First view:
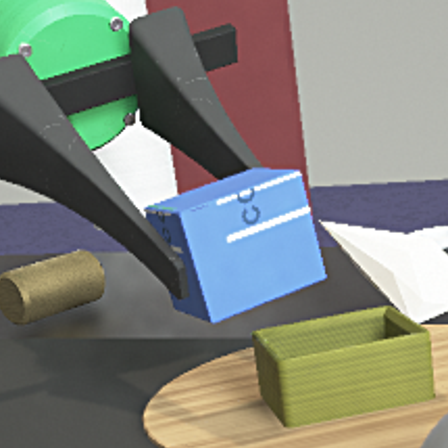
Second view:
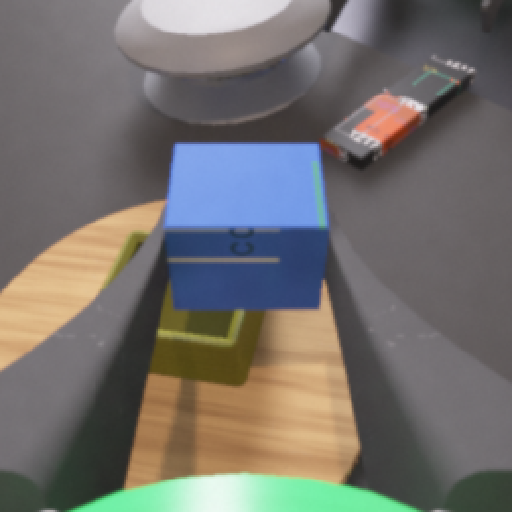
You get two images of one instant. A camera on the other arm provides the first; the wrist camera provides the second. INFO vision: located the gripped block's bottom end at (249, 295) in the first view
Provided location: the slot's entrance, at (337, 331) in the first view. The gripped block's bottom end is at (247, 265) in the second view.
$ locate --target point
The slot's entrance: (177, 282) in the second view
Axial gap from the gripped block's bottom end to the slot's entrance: 14.9 mm

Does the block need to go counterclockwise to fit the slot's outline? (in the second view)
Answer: No
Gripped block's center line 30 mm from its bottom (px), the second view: (246, 188)
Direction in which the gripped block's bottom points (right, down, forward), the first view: [0.26, 0.89, 0.38]

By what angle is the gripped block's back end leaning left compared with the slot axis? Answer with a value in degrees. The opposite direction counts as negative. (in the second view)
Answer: -7

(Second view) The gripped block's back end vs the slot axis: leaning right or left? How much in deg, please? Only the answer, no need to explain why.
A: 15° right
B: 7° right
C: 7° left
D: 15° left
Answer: B
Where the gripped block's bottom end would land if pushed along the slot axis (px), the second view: (253, 299)
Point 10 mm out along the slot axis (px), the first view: (333, 298)
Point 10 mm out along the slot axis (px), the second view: (170, 260)

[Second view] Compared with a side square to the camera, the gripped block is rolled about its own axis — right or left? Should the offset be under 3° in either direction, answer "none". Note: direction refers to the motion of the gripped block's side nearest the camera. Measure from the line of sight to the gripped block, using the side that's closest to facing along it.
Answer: none
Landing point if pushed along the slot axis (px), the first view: (256, 343)
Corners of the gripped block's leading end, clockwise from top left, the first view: (176, 310), (281, 269), (324, 279), (213, 323)

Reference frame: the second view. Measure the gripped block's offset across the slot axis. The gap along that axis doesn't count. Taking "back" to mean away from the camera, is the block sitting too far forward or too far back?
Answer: too far forward

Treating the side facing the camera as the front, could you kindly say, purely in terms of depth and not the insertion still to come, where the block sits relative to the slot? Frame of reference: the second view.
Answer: In front of it

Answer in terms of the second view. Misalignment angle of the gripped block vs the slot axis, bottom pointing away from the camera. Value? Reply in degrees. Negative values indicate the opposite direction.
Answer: 3

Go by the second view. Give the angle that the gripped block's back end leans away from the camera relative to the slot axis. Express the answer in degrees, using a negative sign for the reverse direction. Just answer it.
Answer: -3
